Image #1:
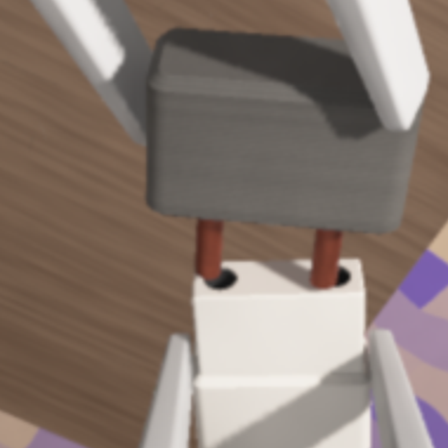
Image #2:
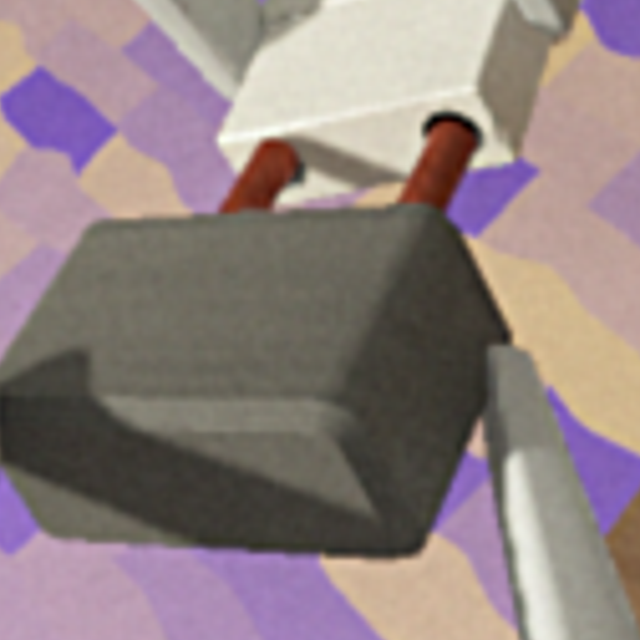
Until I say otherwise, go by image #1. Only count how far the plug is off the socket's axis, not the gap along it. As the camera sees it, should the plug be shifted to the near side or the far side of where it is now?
the far side
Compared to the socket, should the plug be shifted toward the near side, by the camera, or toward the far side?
Toward the far side, 2 mm.
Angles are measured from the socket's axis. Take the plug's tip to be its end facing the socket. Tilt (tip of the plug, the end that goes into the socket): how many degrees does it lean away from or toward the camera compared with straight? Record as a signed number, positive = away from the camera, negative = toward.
2°
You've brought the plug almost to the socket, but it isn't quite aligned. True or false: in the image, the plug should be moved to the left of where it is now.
False
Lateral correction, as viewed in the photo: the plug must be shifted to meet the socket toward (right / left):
Right
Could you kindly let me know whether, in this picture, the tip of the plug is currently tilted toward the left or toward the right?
The tip is tilted toward the left.
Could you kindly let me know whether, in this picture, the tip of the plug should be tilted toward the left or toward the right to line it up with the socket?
The tip should be tilted toward the right.
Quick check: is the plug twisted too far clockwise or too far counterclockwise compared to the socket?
clockwise
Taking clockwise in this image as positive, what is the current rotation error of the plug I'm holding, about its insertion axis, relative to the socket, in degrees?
+3°
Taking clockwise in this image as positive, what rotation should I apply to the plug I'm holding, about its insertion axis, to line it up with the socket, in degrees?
-3°
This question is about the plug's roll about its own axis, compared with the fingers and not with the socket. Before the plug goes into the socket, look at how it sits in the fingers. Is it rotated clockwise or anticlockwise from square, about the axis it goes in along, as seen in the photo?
It's rotated anticlockwise from square.
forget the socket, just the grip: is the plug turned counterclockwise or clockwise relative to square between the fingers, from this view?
counterclockwise
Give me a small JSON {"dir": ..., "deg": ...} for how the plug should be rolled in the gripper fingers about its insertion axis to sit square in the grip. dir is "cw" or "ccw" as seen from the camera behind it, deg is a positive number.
{"dir": "cw", "deg": 26}
